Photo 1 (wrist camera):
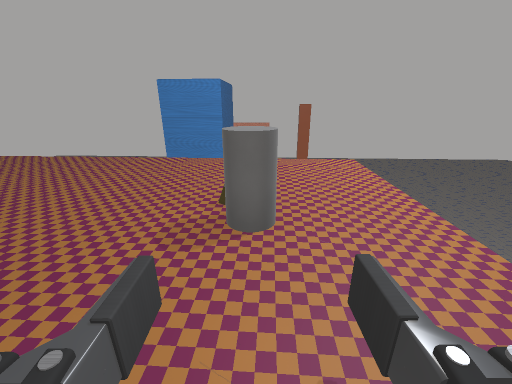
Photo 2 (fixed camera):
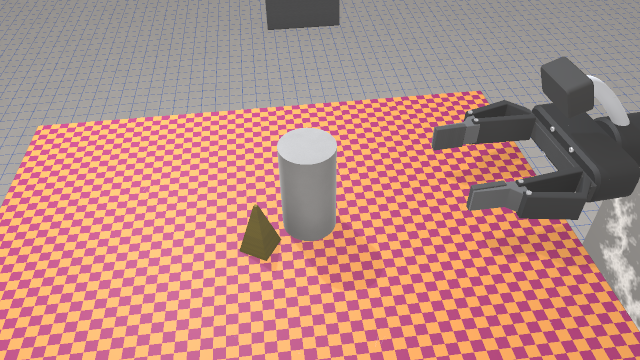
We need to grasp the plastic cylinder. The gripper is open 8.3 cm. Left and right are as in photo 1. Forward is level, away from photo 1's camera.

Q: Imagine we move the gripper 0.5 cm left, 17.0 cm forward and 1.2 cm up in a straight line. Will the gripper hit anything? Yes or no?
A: No
